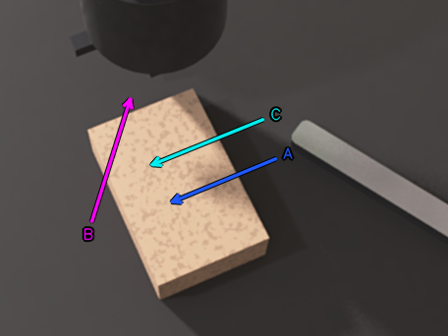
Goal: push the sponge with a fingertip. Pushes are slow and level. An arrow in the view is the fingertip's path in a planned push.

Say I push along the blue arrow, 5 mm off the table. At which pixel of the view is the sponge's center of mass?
(176, 192)

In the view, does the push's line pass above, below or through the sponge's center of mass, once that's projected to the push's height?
Through it

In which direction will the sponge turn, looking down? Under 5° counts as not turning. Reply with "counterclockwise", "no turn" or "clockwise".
no turn
